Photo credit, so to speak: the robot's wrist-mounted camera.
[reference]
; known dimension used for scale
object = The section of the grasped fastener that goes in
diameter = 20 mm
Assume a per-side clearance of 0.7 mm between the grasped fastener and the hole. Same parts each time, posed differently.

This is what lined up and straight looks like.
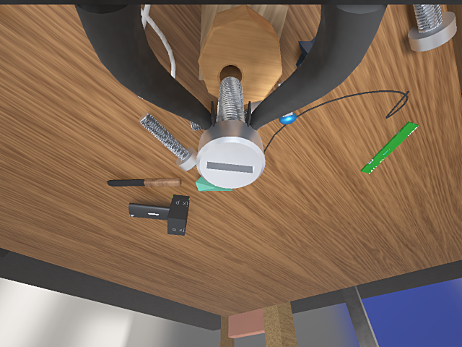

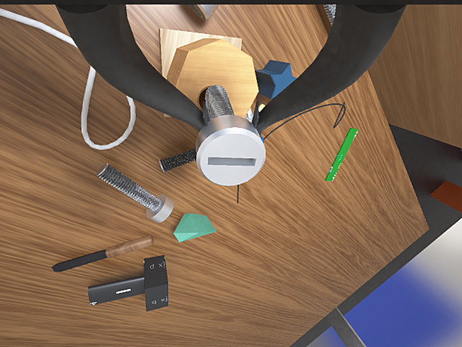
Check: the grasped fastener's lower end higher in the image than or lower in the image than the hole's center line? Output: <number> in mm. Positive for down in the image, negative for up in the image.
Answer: -4.4

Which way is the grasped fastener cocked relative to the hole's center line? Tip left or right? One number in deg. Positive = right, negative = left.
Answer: 11.9

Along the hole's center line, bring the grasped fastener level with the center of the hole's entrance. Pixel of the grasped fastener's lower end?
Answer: (215, 95)

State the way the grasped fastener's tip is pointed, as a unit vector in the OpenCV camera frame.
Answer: [-0.14, -0.61, 0.78]

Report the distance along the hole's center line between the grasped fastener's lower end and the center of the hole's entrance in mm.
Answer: Can't tell exactly at this size: roughly 0 to 19 mm. A closer look would help.

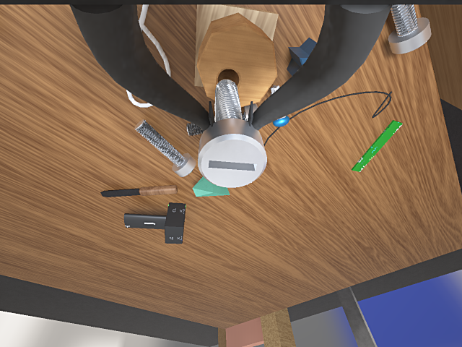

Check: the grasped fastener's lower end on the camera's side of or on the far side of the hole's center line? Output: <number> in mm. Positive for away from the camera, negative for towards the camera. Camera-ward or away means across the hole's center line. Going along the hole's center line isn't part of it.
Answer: -2.6

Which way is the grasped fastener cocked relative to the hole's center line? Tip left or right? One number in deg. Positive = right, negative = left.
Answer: 1.2

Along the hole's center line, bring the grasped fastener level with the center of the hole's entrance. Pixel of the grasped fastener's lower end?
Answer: (224, 78)

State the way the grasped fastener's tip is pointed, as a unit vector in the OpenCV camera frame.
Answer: [-0.05, -0.67, 0.74]

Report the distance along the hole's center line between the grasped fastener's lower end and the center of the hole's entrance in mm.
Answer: Can't tell exactly at this size: roughly 22 to 47 mm. A closer look would help.

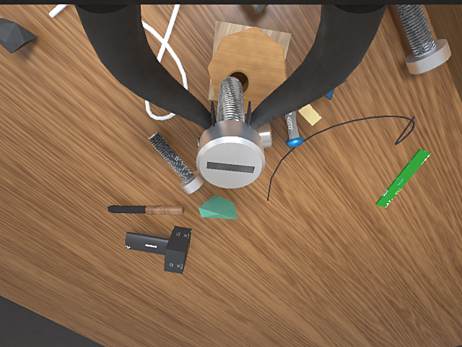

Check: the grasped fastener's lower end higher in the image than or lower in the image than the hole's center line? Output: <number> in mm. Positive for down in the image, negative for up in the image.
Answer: -0.7

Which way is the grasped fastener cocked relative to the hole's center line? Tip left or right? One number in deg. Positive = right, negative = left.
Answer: -2.6

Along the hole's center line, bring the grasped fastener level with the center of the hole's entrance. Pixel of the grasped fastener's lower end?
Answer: (232, 82)

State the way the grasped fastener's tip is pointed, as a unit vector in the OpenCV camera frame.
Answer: [0.00, -0.70, 0.72]

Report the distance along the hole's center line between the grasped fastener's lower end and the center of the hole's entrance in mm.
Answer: Can't tell exactly from nearly end-on: roughly 24 to 49 mm. A side view would help.

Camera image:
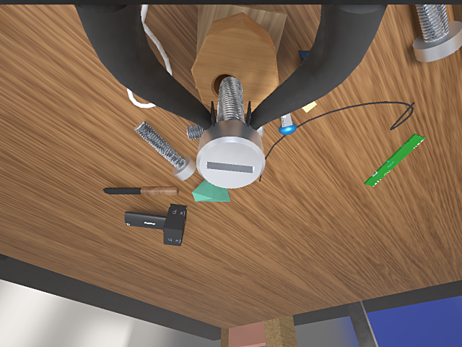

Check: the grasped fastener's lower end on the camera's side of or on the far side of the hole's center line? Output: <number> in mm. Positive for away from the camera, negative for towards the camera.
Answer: -3.1

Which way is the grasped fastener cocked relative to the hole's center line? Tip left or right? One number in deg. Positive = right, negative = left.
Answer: -1.7

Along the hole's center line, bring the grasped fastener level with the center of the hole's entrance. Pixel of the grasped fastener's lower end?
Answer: (231, 84)

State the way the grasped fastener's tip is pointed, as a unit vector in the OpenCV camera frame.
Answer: [0.00, -0.70, 0.72]

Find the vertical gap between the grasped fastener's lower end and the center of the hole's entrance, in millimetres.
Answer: 7.4

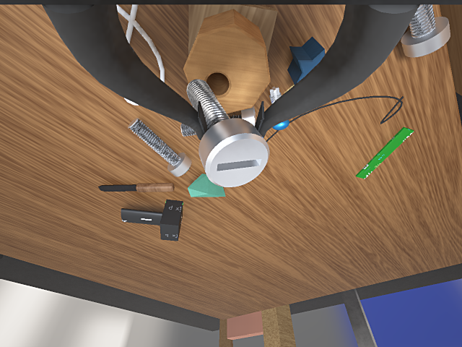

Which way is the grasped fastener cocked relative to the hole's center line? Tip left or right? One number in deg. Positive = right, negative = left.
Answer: -18.4

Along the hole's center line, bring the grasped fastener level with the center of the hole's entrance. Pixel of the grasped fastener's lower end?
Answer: (199, 82)

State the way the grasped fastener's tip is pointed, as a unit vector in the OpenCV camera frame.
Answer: [-0.33, -0.65, 0.68]

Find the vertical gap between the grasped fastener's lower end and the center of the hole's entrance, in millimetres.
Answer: 14.9

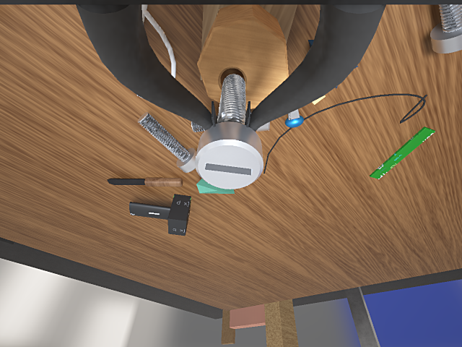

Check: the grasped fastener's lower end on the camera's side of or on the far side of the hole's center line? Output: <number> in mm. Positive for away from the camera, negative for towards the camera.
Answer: 1.2

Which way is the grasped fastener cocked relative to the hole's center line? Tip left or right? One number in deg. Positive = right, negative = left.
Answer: 0.0

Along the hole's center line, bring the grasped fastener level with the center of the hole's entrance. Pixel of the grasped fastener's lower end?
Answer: (234, 83)

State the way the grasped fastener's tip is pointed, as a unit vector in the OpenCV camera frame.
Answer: [0.04, -0.72, 0.69]

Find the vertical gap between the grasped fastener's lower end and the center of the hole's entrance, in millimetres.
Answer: 3.3

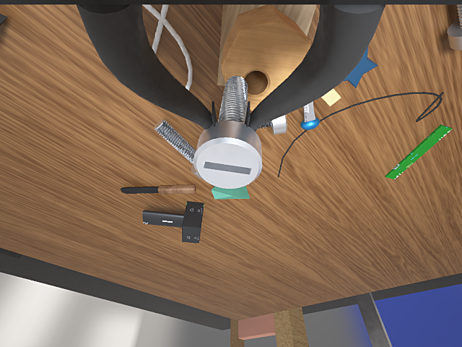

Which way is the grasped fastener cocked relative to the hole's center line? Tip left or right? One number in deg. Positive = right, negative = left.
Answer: 2.7

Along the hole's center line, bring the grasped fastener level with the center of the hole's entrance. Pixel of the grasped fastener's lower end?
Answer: (236, 85)

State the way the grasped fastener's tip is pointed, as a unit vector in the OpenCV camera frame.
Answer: [0.06, -0.70, 0.71]

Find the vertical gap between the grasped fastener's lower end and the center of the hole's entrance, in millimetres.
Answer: 2.5
